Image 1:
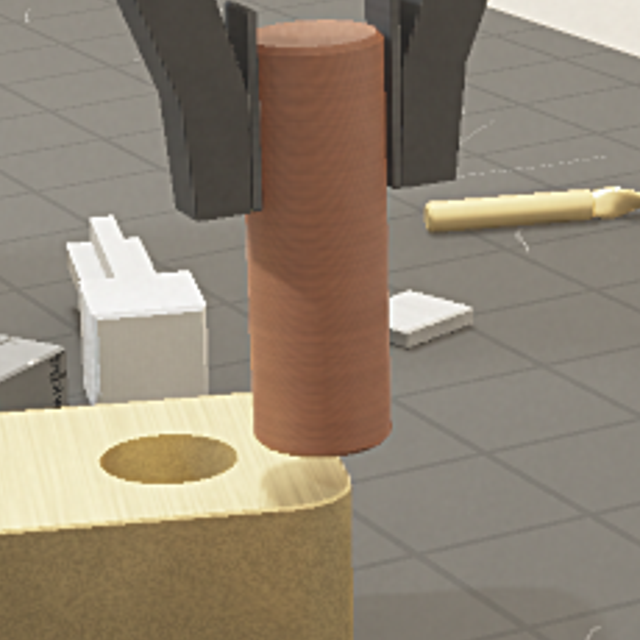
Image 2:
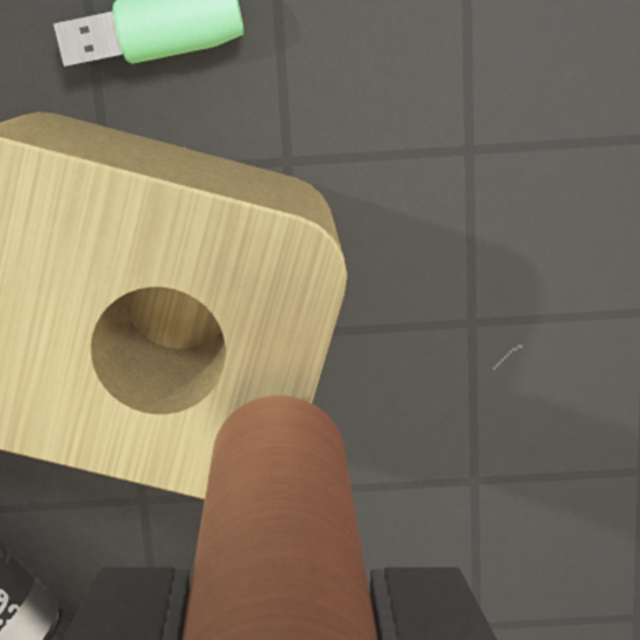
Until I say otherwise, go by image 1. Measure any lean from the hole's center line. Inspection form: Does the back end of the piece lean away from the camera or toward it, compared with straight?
The back end leans 2° away from the camera.
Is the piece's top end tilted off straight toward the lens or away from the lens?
Away from the lens, 2 degrees.
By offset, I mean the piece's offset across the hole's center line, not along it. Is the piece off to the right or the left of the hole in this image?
The right
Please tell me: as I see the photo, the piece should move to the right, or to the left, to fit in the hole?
To the left
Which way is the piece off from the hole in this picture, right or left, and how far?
Right, 25.3 mm
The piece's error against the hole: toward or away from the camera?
Toward
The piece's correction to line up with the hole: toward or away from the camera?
Away
